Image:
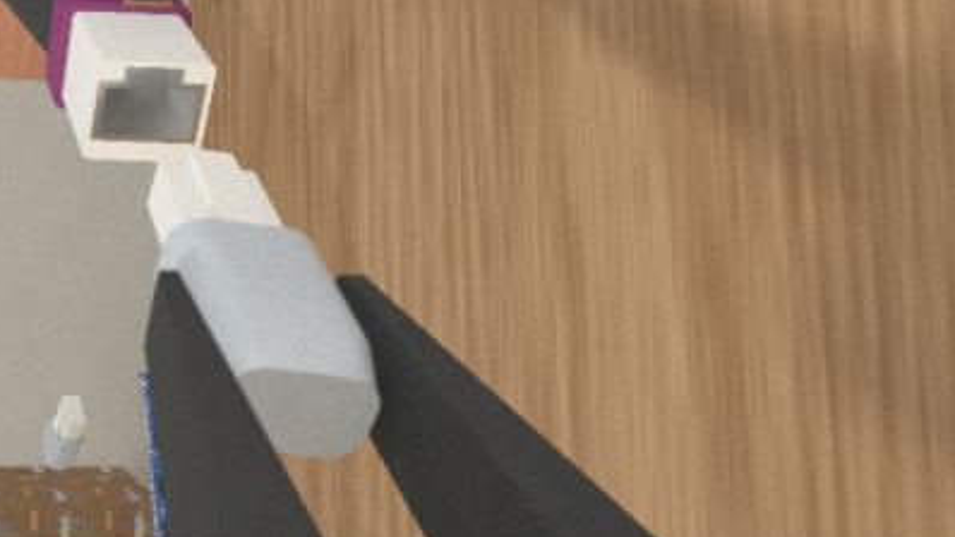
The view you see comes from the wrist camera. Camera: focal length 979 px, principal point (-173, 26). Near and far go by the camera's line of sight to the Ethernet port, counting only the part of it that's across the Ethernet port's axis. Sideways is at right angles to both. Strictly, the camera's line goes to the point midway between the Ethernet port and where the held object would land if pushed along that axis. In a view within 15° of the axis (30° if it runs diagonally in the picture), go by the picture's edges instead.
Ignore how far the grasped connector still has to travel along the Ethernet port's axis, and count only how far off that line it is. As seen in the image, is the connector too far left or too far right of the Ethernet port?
Too far right
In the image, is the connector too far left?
No
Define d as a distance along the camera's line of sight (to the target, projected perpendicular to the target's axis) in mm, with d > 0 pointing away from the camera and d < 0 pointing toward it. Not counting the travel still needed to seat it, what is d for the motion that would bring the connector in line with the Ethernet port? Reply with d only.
-5.1
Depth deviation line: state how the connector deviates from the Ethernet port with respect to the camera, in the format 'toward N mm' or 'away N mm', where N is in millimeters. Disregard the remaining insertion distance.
away 5.1 mm
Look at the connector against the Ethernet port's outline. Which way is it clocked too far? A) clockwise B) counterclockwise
A
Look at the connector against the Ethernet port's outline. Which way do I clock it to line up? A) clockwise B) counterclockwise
B
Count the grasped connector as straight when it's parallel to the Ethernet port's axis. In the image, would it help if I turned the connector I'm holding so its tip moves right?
No
